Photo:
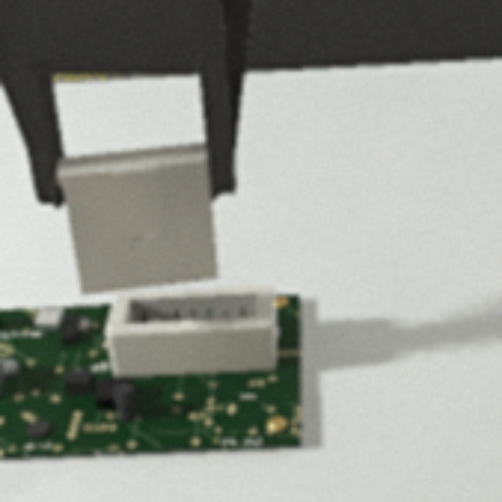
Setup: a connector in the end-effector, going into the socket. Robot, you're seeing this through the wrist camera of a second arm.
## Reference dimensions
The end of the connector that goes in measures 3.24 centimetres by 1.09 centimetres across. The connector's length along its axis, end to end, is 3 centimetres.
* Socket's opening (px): (191, 308)
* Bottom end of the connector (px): (149, 277)
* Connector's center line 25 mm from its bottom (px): (136, 179)
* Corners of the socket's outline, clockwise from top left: (129, 299), (257, 292), (256, 317), (123, 324)
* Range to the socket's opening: 26.3 cm
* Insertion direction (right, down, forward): [0.07, 0.79, 0.60]
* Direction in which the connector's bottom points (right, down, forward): [0.05, 0.83, 0.56]
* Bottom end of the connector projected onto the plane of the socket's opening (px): (156, 321)
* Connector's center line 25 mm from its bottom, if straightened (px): (133, 182)
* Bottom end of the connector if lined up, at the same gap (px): (185, 264)
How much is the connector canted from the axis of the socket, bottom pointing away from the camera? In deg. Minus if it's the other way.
-3
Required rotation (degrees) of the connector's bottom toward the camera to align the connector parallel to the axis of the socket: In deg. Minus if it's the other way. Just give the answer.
-3
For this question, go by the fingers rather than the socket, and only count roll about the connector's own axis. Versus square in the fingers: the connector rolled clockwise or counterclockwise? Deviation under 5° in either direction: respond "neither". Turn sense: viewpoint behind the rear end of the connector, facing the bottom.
Counterclockwise
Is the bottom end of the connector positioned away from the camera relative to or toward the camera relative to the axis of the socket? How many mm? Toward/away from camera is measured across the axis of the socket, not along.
Toward, 3.7 mm
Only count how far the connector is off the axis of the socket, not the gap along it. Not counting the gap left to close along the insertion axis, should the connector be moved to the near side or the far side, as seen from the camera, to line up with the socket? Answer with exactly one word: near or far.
far
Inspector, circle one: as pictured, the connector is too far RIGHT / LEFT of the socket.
Left
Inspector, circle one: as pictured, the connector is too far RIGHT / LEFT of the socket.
Left
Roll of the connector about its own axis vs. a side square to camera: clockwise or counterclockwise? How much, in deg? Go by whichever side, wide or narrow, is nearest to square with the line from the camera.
0°
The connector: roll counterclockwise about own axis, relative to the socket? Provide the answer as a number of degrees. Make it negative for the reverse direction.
+10
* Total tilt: 3°
